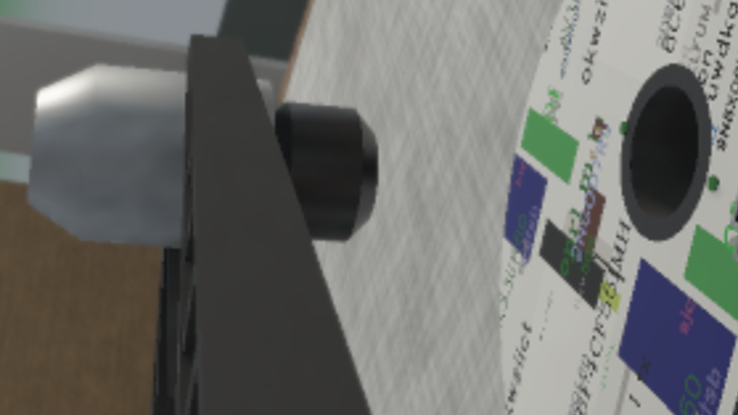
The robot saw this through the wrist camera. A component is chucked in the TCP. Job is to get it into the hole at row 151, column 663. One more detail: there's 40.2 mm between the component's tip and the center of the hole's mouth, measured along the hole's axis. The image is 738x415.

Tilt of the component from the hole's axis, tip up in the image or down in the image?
Up
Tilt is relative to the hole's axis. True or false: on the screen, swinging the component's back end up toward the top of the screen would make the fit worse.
False
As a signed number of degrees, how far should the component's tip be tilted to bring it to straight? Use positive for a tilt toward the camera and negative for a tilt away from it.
-3°
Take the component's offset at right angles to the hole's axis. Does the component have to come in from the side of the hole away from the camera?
No
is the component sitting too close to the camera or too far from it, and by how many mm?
too close to the camera, 1.6 mm
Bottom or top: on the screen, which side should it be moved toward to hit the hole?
top
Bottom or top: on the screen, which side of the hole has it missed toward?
bottom
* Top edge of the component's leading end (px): (371, 129)
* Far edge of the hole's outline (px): (631, 148)
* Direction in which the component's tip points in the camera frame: [0.99, 0.10, 0.05]
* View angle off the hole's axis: 62°
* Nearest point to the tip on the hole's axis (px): (374, 104)
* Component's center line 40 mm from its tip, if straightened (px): (61, 128)
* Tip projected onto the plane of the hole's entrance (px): (660, 222)
